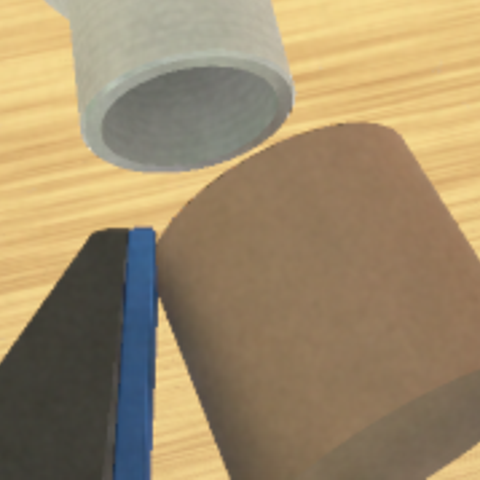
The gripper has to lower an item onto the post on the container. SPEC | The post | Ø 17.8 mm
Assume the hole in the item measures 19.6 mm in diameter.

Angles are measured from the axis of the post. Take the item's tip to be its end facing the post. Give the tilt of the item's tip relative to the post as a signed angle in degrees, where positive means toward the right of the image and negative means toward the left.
-13°

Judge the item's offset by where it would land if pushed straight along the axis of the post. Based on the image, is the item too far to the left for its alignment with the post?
No

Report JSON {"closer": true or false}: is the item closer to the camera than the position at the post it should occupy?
{"closer": false}

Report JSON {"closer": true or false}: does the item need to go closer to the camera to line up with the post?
{"closer": true}

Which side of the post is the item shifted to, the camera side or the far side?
The far side, 6.5 mm.
